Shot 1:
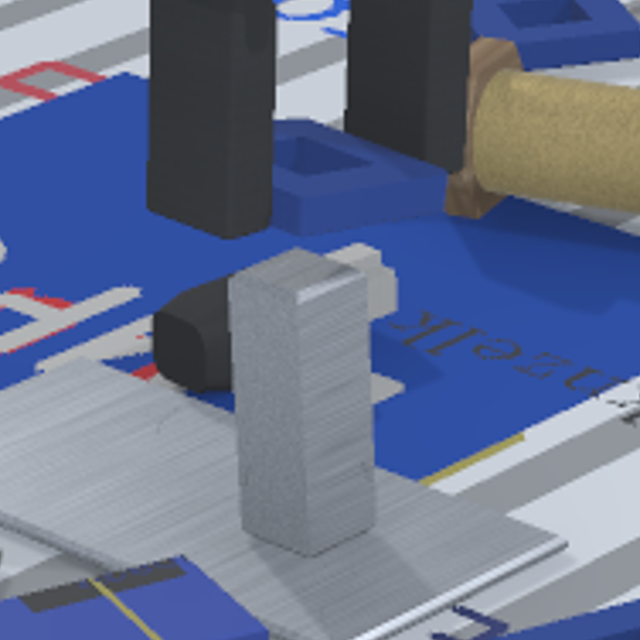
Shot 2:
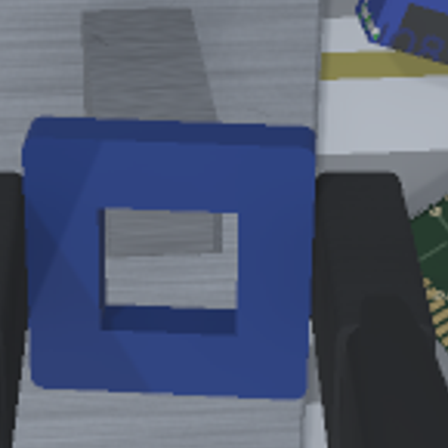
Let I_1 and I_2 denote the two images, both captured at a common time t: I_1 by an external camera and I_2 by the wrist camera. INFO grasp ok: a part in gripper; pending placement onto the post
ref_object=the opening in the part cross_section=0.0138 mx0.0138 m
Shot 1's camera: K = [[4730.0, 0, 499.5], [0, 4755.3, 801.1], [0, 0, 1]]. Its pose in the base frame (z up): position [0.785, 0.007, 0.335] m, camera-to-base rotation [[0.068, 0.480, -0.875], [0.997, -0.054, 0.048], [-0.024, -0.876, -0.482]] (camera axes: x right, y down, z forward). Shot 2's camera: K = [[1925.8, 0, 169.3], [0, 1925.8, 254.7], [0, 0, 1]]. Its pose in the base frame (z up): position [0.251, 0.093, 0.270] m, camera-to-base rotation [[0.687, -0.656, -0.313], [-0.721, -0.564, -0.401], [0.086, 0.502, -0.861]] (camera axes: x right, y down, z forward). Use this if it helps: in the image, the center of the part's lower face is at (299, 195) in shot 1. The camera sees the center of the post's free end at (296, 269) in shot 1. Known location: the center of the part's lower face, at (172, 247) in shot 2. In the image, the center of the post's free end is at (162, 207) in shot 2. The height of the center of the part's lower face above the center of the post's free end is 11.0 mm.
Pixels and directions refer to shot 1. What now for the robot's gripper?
Swing the part's back end 8.8° left and 5.3° toward the camera, pivoting on its leading end. Shift the part 0.08 cm left and 0.11 cm away from the camera. Then push it straight on.
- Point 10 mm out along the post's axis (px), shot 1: (293, 199)
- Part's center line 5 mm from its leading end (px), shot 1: (303, 159)
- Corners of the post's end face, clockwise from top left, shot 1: (238, 271), (296, 247), (354, 267), (297, 292)
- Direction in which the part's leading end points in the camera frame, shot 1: [-0.12, 0.91, 0.39]
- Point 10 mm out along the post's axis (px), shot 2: (170, 254)
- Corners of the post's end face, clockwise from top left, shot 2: (109, 163), (214, 158), (213, 249), (111, 254)
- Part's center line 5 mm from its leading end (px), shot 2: (168, 270)
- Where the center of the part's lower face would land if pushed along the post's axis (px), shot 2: (163, 196)
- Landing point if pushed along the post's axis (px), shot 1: (303, 272)

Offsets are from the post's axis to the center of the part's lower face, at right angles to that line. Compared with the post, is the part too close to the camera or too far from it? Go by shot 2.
Too close

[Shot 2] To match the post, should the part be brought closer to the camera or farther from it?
Farther

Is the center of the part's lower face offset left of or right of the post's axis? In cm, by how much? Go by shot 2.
Right, 0.03 cm
